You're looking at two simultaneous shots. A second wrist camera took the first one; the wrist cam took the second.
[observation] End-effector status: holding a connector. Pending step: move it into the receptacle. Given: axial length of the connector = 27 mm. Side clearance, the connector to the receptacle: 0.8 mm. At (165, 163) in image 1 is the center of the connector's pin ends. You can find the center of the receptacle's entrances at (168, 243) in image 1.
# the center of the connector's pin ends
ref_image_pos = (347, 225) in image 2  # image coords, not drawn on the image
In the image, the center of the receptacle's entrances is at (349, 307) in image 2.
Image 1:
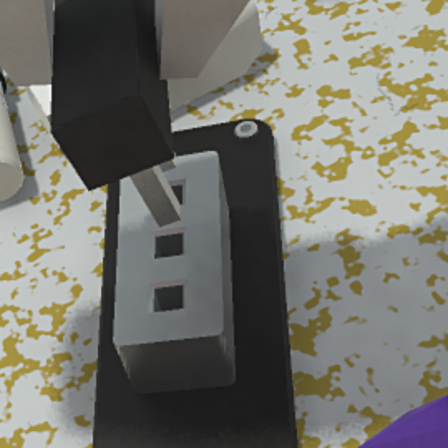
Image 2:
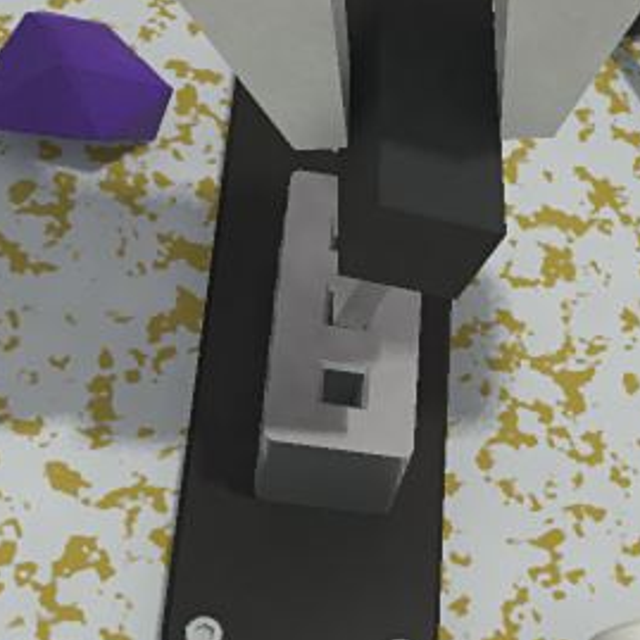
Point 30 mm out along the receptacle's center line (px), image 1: (131, 115)
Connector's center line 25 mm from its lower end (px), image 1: (99, 41)
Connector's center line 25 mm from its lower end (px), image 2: (430, 78)
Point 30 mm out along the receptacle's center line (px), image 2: (390, 144)
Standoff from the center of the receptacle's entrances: 17.6 mm
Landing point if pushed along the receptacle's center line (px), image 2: (327, 313)
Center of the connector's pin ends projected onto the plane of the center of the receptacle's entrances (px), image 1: (183, 234)
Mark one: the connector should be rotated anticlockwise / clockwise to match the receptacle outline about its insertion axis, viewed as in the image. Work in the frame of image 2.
clockwise
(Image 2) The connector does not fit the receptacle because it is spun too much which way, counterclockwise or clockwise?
counterclockwise
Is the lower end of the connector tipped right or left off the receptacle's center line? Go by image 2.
Left
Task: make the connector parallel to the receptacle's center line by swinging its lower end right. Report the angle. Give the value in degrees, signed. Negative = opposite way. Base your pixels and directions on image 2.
+11
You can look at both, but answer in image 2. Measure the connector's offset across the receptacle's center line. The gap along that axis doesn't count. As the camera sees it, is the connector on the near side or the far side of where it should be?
the near side
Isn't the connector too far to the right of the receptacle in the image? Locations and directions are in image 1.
Yes
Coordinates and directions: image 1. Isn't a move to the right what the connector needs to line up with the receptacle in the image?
No
